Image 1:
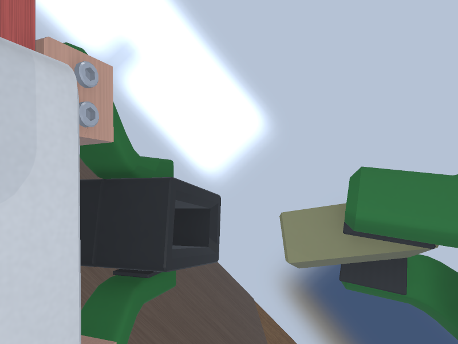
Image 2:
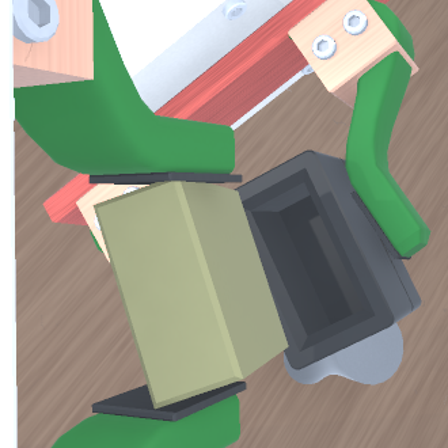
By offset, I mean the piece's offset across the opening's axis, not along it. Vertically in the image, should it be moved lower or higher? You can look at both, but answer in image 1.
Higher

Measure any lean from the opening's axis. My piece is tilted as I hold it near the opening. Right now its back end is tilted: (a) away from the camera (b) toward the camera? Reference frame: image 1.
a

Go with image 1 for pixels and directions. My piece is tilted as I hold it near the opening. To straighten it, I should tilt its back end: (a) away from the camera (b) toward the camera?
b

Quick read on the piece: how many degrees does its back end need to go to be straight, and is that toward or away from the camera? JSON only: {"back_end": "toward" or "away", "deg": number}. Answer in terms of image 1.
{"back_end": "toward", "deg": 2.3}

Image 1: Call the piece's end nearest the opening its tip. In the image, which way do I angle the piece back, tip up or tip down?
Tip up
